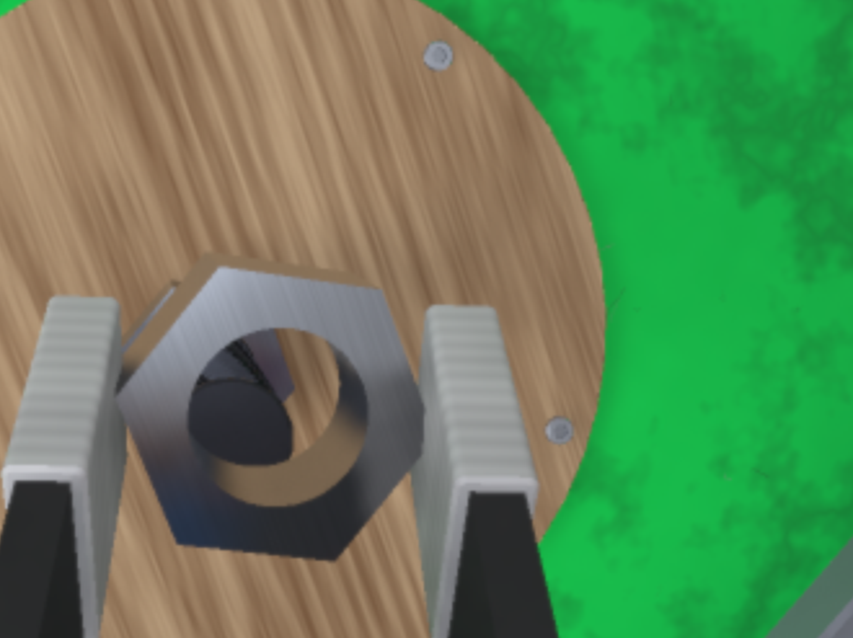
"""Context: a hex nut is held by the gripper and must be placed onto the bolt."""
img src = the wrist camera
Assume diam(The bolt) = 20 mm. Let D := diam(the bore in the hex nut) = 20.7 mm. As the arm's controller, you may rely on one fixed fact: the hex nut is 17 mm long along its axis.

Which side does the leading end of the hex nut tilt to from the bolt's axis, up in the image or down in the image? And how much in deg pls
Up, 2°
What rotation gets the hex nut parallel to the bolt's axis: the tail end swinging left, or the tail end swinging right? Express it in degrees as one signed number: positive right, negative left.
-2
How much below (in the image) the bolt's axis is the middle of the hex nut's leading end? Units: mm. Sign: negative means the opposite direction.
-14.0
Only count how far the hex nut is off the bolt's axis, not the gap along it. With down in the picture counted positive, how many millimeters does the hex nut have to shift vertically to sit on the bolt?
14.0 mm
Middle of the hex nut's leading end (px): (258, 387)
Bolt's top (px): (230, 440)
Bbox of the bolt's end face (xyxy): [171, 382, 289, 498]
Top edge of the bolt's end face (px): (230, 382)
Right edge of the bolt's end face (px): (289, 439)
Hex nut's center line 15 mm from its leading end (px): (276, 414)
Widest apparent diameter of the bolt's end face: 119 px
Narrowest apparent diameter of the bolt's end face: 115 px
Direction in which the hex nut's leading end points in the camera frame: [-0.13, -0.16, 0.98]
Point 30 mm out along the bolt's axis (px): (250, 491)
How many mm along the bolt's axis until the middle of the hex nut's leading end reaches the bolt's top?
Hard to tell from nearly end-on: roughly 22 to 42 mm. A look from the side would help.
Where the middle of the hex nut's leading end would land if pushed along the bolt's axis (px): (236, 349)
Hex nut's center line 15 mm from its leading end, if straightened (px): (272, 410)
